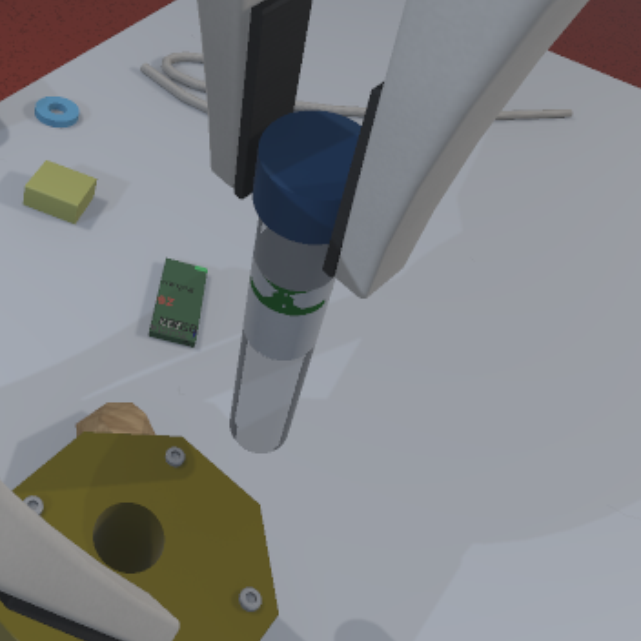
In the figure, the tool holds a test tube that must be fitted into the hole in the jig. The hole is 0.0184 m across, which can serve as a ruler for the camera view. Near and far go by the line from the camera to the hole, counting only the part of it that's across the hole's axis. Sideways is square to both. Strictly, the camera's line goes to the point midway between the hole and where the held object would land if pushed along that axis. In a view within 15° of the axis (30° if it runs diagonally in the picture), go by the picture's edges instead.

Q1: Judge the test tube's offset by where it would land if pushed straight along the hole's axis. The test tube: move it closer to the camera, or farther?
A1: Closer

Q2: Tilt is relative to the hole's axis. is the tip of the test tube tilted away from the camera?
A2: yes

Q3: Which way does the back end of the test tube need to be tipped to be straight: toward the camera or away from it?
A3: The back end needs to be tipped away from the camera.

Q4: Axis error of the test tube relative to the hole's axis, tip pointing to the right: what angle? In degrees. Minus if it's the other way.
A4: 6.5

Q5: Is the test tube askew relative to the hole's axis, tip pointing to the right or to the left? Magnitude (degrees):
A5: Right, 6.5°
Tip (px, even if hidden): [258, 426]
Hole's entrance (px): [128, 536]
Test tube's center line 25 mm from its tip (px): [267, 386]
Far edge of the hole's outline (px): [143, 506]
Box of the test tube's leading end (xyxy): [232, 401, 285, 452]
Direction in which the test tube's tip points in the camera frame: [0.00, 0.62, 0.79]

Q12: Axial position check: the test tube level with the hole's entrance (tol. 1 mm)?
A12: No
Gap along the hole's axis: 14.3 mm
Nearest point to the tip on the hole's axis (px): [139, 508]
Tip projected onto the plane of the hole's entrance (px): [244, 454]
